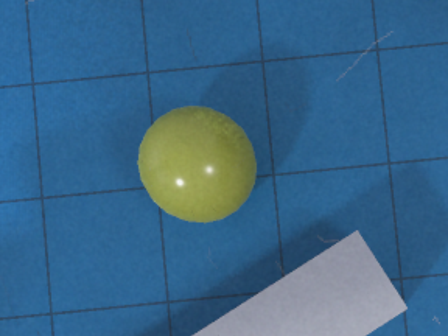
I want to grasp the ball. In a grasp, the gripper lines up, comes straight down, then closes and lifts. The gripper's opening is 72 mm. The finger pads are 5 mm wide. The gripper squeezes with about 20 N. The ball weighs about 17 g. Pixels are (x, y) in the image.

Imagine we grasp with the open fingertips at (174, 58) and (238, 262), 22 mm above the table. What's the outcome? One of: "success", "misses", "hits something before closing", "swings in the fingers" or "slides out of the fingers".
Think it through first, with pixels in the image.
Way in: clear.
The fingers overlap it by 16 mm from their tips.
Width at the pads: 36 mm
Once gripped, the pads press on it about 15° from head-on.
Weight: about 17 g
Center of mass: (198, 165), 4 mm horizontally from the middle of where it's gripped
The pads can hold that.
Answer: success
